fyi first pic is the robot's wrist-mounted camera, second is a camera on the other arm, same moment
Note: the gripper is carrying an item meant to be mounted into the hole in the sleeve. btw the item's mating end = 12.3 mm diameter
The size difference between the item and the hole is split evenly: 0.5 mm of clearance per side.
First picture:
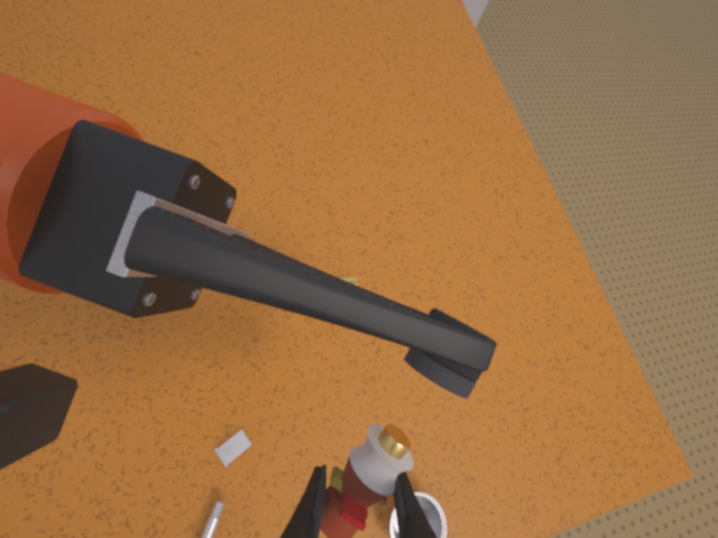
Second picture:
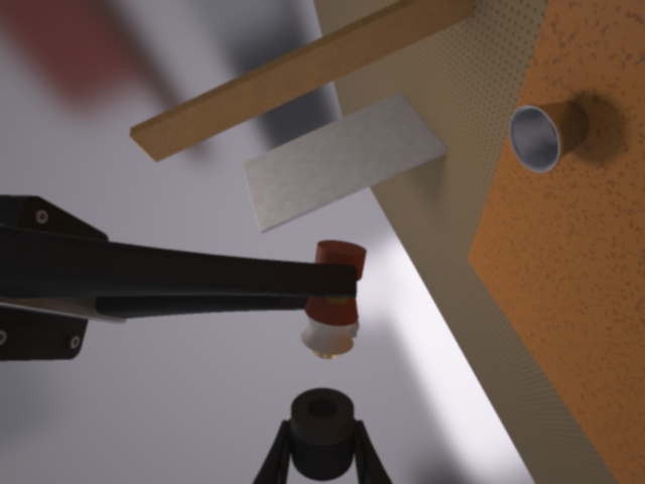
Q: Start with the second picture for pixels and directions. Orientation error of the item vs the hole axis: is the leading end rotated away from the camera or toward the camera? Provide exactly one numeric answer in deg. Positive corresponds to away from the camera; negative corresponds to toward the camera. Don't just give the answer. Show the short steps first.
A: Leading end at (325, 350)
30 mm back along its center line: (335, 285)
If it were straight, that would be at (325, 282)
The difference has a component of 2.1 px toward the camera
At about 0.71 px/mm, that's 2.1 / 0.71 = 3.0 mm
Its tail end leans asin(3.0 / 30) = 6° that way, so its leading end points away from the camera
=> 6
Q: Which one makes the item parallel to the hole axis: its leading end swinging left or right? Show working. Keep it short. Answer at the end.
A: Leading end at (325, 350)
30 mm back along its center line: (335, 285)
If it were straight, that would be at (325, 282)
The difference has a component of 10.3 px right
At about 2.47 px/mm, that's 10.3 / 2.47 = 4.2 mm
Its tail end leans asin(4.2 / 30) = 8° that way, so its leading end points left
=> right
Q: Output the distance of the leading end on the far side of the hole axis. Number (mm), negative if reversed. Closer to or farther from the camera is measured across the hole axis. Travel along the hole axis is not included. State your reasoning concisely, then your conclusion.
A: The second picture: leading end at (325, 350), hole at (322, 407)
The first picture: leading end at (398, 435), hole at (435, 377)
Let g be the gap along the axis, d the offset away from the second picture's camera, and s the offset to the right in the second picture
s ≈ 1.2 mm
In the second picture it looks 21.2 mm out along the axis: 0.8 g + 0.6 d = 21.2
In the first picture it looks -1.5 mm across the axis (right is positive): 0.95 d - 0.31 s = -1.5
Solving: g = 27.4 mm, d = -1.2 mm
=> -1.2
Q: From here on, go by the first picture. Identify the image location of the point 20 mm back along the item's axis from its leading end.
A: (369, 472)
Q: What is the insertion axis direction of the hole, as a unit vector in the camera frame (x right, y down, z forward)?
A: [0.49, -0.87, 0.02]
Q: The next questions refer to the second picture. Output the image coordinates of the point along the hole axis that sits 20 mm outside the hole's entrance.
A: (322, 365)
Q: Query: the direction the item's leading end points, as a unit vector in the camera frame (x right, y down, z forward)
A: [-0.14, 0.96, 0.25]
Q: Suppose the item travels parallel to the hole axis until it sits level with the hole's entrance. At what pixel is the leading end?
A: (325, 409)
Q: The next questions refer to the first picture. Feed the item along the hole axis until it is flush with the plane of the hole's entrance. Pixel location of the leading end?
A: (431, 375)
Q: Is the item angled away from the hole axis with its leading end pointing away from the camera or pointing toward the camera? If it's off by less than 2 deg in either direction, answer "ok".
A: toward
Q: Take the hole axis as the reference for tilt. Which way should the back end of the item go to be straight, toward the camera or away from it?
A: Toward the camera, by 6°.
